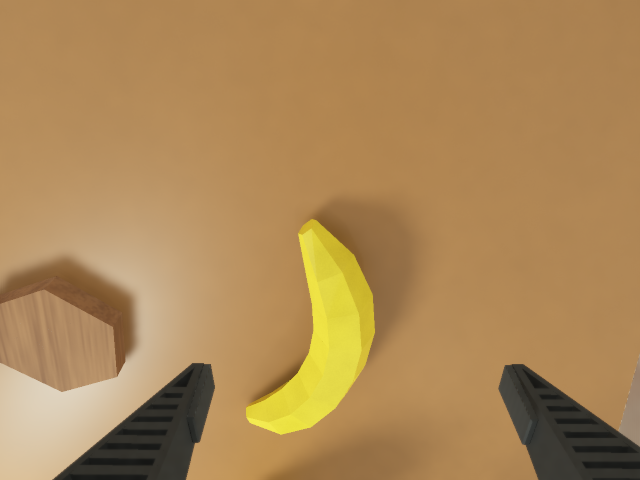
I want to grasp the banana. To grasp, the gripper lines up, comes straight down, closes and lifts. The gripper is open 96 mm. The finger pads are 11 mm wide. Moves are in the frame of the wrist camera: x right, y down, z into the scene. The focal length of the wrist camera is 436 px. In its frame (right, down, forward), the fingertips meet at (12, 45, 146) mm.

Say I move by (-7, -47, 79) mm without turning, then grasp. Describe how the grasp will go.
It slips out as the fingers close.

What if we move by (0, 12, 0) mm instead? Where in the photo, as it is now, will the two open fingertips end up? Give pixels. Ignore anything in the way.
(213, 412) and (500, 413)

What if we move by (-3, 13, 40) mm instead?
(230, 375) and (455, 376)
